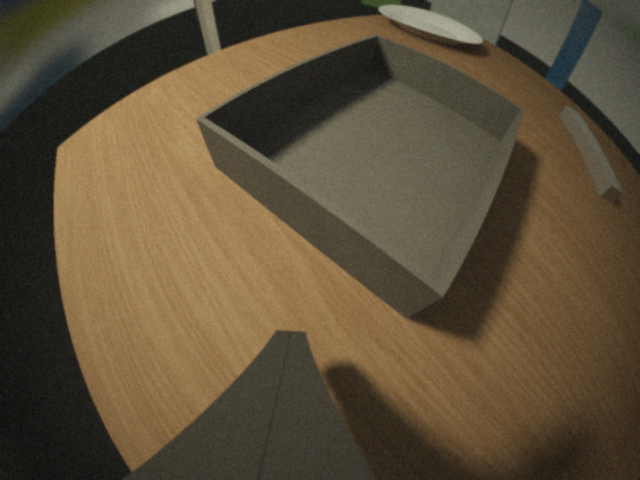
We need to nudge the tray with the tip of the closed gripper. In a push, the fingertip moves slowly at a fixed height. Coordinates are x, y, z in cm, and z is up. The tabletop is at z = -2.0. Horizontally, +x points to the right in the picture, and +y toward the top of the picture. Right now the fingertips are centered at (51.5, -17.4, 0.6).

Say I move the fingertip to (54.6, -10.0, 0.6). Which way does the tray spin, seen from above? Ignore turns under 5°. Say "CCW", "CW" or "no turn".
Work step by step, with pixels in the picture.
The push goes from (291, 339) to (356, 195).
In the picture, it goes mostly up.
The center of mass is at (389, 131). Projected to the push's height, it's at (393, 119).
The push's line passes through the center of mass.
Pushing up, through the center of mass, slides it with almost no turn.
Answer: no turn

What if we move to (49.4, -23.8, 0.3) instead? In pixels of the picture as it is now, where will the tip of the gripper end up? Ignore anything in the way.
(243, 473)

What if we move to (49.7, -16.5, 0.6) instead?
(250, 318)

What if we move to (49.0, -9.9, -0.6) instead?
(255, 204)

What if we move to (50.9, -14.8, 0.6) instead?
(280, 281)
